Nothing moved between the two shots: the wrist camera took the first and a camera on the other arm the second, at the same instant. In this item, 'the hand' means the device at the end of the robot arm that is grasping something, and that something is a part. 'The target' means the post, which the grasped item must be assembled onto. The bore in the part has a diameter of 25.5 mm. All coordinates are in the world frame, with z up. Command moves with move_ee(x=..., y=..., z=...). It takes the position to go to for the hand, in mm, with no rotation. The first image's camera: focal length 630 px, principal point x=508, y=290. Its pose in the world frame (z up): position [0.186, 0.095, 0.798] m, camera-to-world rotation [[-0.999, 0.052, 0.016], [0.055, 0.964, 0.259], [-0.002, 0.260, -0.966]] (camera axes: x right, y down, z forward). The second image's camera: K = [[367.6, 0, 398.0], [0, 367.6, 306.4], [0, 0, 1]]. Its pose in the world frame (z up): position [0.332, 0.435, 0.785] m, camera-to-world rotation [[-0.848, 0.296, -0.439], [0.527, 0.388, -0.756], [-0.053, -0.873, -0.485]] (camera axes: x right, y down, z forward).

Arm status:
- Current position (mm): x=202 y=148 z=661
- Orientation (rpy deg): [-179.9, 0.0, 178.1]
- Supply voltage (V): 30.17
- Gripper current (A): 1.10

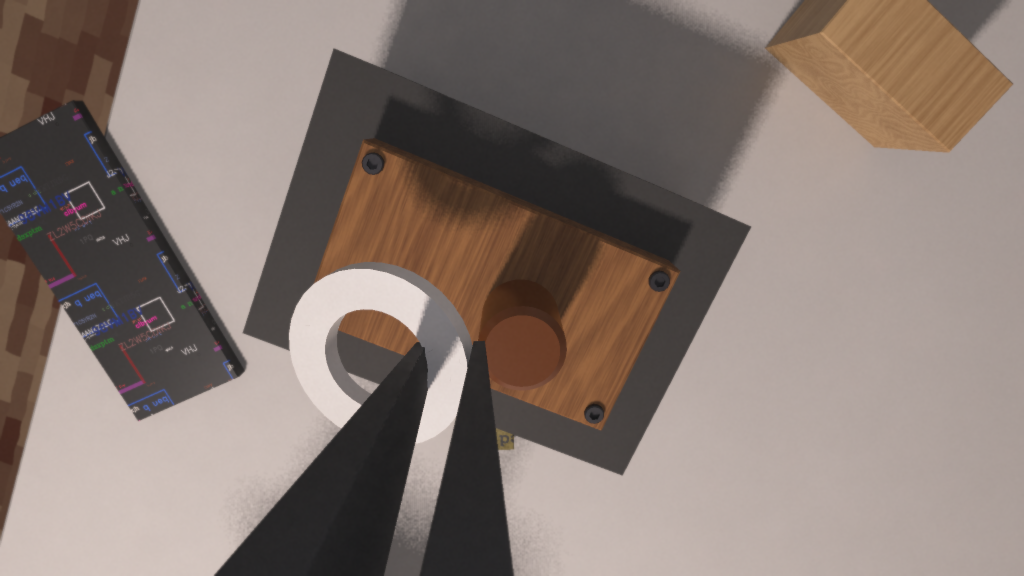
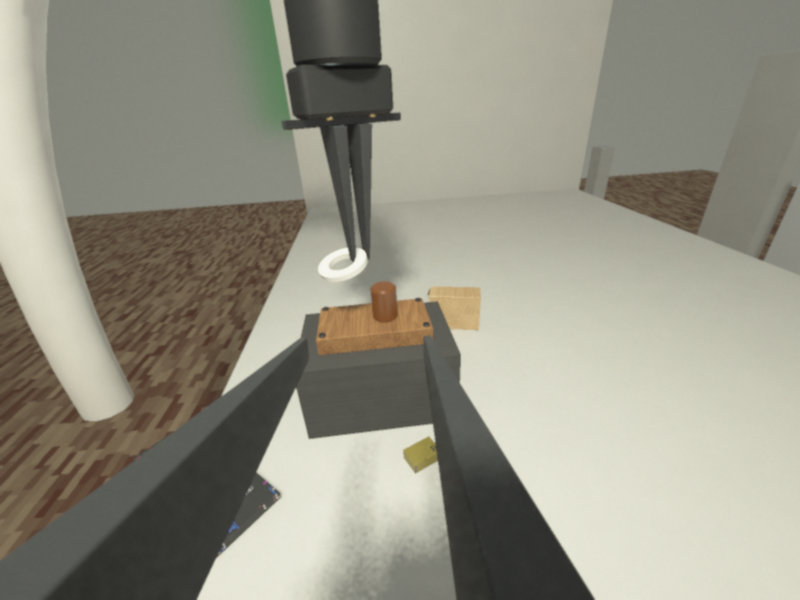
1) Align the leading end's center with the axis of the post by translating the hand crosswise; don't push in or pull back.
move_ee(x=170, y=159, z=661)
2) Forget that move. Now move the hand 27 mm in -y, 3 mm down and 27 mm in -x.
move_ee(x=175, y=121, z=658)
